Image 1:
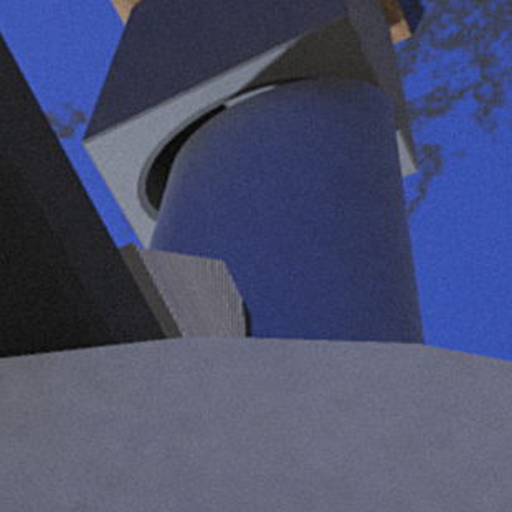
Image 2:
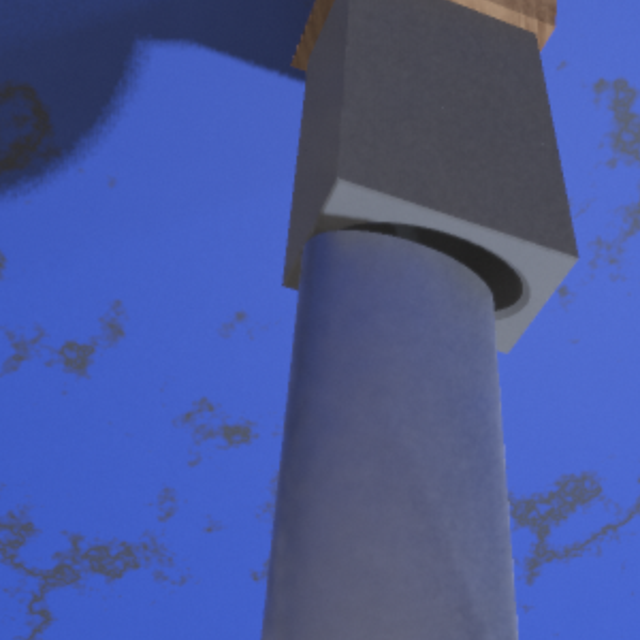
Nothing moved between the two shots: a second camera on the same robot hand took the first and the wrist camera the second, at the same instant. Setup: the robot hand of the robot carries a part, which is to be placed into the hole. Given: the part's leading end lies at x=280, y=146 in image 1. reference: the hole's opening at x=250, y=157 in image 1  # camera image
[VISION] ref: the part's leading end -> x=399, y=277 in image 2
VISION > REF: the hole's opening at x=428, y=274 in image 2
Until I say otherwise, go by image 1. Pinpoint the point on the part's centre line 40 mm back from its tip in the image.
x=267, y=281

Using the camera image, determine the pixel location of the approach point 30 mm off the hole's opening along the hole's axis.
x=242, y=260

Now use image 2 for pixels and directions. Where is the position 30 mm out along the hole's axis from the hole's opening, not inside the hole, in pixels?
x=434, y=439

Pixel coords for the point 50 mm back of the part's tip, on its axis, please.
x=395, y=605

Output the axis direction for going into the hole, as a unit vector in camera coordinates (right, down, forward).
[0.01, -0.64, 0.77]

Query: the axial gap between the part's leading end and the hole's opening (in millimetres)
2 mm

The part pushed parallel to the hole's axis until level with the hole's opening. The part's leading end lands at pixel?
x=399, y=267

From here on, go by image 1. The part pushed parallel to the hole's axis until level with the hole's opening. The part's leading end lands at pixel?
x=280, y=140

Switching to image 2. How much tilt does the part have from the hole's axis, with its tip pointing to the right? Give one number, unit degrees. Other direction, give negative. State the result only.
1

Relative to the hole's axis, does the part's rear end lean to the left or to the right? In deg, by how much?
Left, 1°

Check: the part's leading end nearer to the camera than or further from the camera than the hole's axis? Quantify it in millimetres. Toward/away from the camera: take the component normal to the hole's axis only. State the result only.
Nearer, 2 mm

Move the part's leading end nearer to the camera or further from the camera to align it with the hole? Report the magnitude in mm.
Further, 2 mm

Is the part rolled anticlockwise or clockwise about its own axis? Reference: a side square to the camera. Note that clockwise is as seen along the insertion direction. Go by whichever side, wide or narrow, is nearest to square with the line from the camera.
Clockwise

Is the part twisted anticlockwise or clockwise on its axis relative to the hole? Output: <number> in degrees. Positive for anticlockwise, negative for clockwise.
-3

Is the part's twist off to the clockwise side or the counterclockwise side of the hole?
clockwise

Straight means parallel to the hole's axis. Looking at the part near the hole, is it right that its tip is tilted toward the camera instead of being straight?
Yes

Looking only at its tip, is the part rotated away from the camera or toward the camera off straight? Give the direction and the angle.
Toward the camera, 2°
